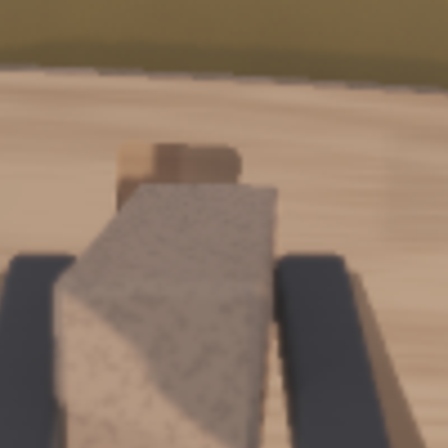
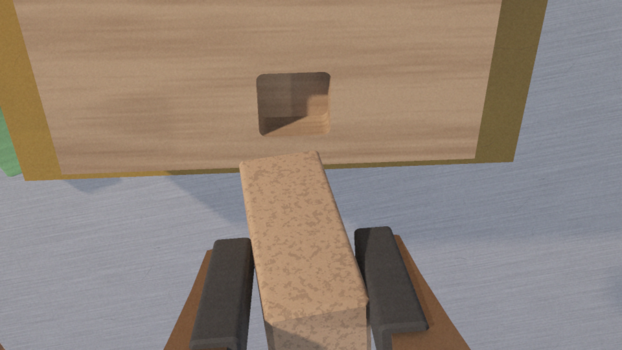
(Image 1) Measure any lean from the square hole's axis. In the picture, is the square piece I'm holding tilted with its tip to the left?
No
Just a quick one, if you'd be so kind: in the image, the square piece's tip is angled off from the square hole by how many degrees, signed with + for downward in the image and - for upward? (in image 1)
-2°
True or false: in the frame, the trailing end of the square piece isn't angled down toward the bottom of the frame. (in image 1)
False
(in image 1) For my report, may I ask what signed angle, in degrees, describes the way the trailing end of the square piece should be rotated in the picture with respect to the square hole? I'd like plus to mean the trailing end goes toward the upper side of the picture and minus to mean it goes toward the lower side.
+2°
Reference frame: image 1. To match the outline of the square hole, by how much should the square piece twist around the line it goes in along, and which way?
Clockwise, 3°.
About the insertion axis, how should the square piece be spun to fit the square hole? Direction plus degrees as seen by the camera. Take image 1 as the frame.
CW 3°
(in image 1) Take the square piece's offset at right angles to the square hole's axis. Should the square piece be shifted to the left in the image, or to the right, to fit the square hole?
It should be shifted to the left.
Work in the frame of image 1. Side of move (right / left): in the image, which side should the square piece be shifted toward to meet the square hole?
Left
